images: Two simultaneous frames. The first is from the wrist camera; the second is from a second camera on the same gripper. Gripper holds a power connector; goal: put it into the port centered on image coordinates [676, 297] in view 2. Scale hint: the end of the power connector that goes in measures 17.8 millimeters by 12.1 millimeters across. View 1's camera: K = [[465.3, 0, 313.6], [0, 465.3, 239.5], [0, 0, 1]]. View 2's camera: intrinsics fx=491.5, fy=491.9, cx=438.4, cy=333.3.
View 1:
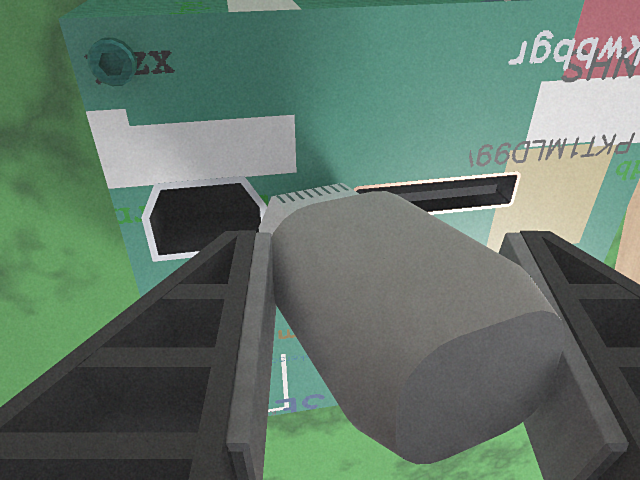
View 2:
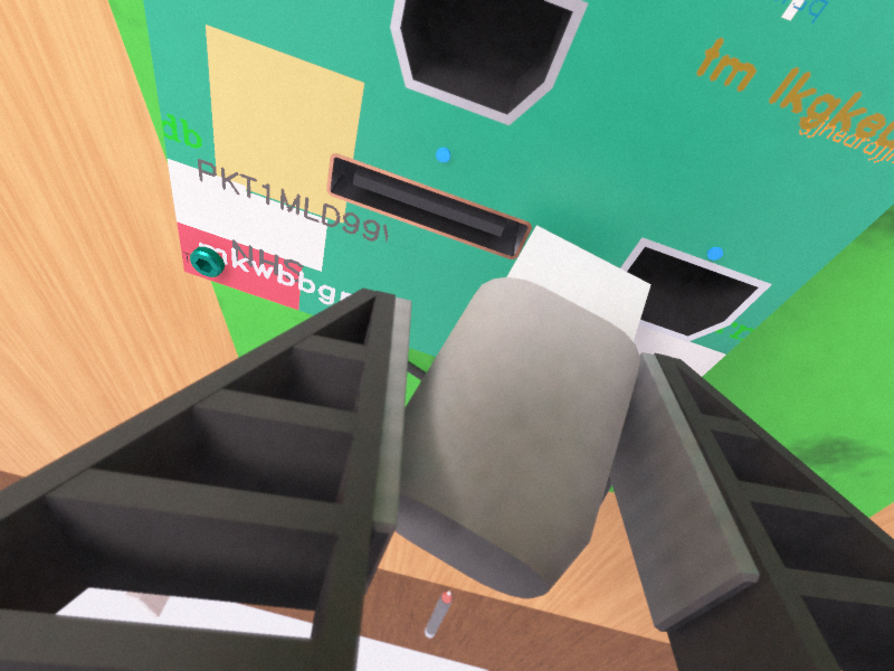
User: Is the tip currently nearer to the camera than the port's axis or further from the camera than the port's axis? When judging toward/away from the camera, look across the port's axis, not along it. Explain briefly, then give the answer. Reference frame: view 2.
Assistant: View 2: tip at (574, 280), port at (676, 297)
View 1: tip at (309, 222), port at (206, 219)
Let g be the gap along the axis, d the offset away from view 2's camera, and s the offset to the right in view 2
s ≈ -14.3 mm
In view 2 it looks -5.5 mm out along the axis: 0.66 g + 0.75 d + 0.09 s = -5.5
In view 1 it looks -0.1 mm out along the axis: 0.52 g - 0.61 d + 0.59 s = -0.1
Solving: g = 4.6 mm, d = -9.7 mm
Answer: nearer
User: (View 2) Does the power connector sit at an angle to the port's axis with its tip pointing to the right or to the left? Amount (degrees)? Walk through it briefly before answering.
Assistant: Tip at (574, 280)
30 mm back along its center line: (501, 444)
If it were straight, that would be at (573, 451)
The difference has a component of 72.1 px to the left
At about 8.89 px/mm, that's 72.1 / 8.89 = 8.1 mm
Its tail end leans asin(8.1 / 30) = 16° that way, so its tip points to the right
Answer: right, 16°
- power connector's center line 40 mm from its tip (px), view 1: (464, 370)
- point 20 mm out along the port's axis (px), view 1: (204, 295)
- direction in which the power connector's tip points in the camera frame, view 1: [-0.38, -0.39, 0.84]
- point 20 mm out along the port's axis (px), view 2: (697, 395)
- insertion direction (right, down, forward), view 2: [0.20, -0.69, 0.69]
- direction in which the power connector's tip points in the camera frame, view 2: [0.44, -0.69, 0.57]
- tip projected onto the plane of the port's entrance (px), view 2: (574, 262)
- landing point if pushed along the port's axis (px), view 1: (305, 208)
